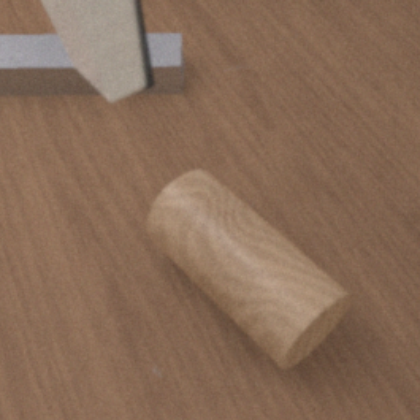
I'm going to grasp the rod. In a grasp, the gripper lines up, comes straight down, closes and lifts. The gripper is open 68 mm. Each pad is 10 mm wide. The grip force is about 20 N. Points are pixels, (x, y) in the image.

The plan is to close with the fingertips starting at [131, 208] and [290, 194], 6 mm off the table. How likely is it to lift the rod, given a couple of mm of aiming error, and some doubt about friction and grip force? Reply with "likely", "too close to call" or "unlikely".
unlikely
